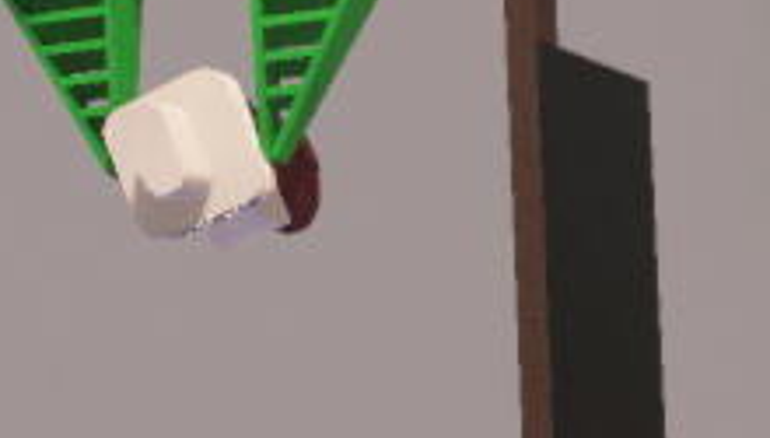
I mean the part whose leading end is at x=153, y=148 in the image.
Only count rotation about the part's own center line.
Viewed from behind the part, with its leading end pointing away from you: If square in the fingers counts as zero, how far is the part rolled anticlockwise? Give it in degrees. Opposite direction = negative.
-19
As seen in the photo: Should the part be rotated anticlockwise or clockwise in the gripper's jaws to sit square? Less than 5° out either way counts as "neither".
clockwise
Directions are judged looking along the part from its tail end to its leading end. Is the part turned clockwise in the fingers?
yes
